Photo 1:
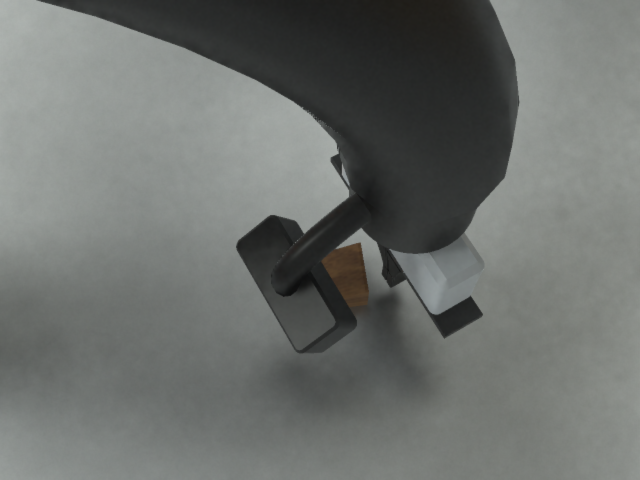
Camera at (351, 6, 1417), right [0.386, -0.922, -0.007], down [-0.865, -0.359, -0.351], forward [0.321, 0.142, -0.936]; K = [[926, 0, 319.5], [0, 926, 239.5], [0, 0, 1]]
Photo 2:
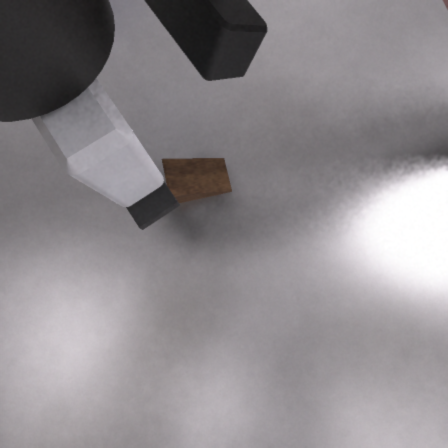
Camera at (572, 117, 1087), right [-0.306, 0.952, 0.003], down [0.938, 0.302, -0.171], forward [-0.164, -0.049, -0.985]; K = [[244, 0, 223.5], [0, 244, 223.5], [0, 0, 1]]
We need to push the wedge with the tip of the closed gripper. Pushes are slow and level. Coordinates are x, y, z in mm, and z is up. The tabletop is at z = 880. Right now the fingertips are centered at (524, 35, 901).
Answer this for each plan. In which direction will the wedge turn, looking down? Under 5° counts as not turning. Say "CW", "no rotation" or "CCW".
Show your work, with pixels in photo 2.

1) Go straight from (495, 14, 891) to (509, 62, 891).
Center of mass: (191, 179)
Path: (137, 142) to (184, 173)
The line of the push goes through the center of mass.
The fingertip meets that side 42° from head-on, so it slides along it, and the force ends up right of the center of mass.
That turns it counterclockwise.
Answer: CCW
